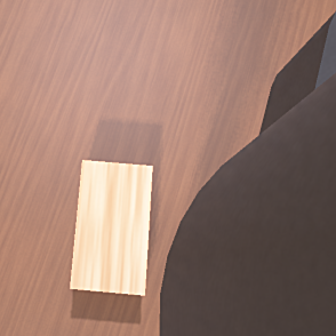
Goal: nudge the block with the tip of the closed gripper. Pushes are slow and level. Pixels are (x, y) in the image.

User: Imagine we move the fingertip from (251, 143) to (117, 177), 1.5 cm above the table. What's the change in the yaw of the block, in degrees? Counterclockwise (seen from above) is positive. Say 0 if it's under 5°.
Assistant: 30

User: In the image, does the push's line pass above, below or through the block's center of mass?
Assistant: Above it

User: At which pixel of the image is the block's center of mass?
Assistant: (111, 227)
